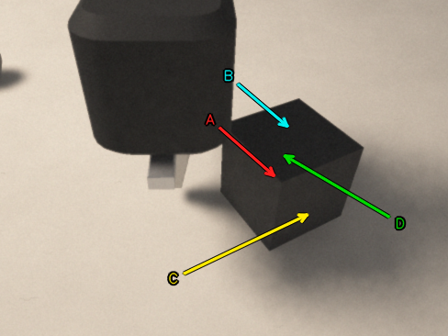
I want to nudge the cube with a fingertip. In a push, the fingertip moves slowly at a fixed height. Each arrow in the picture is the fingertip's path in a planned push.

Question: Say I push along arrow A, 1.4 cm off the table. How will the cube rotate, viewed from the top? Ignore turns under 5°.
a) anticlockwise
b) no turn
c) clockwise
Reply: b
